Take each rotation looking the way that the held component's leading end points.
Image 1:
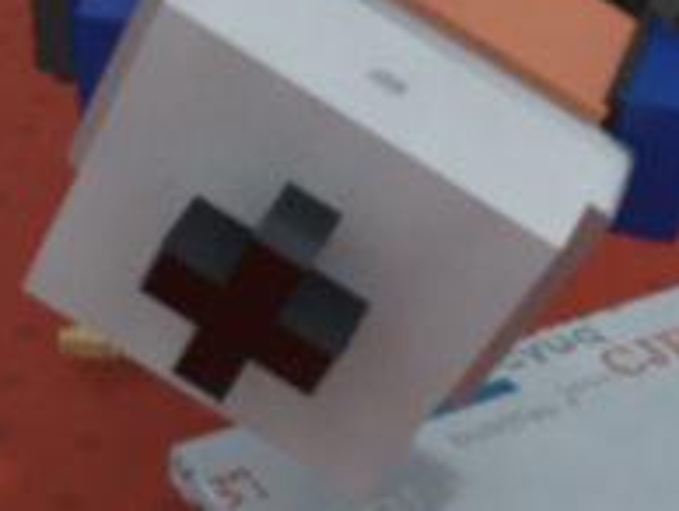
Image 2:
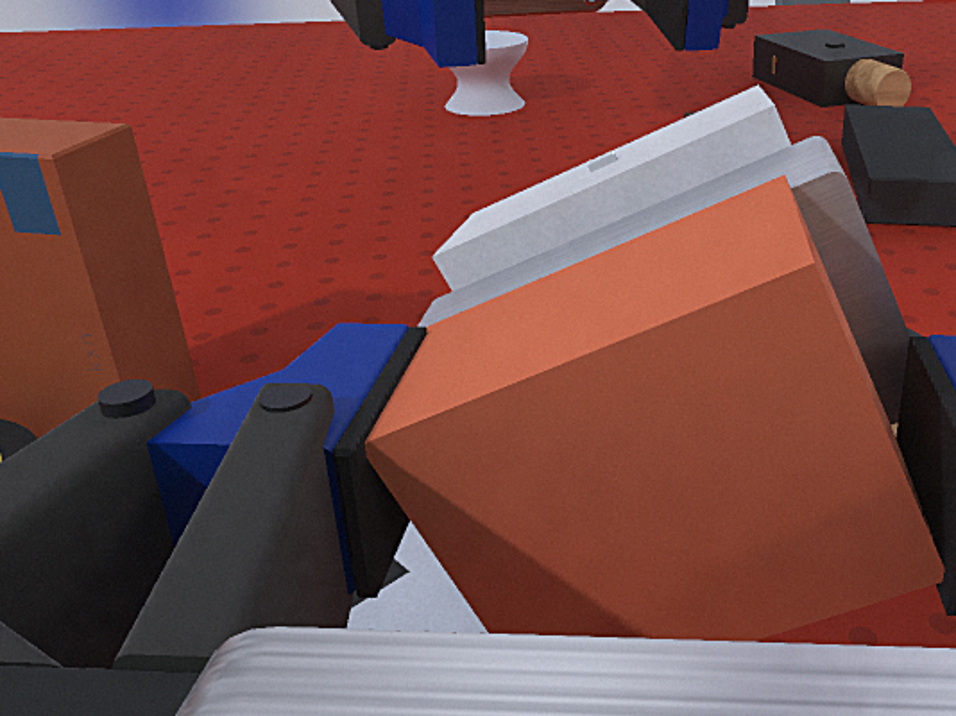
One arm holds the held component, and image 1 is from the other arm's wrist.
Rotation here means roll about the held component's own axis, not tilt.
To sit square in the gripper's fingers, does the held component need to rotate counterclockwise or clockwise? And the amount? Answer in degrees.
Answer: 25° clockwise
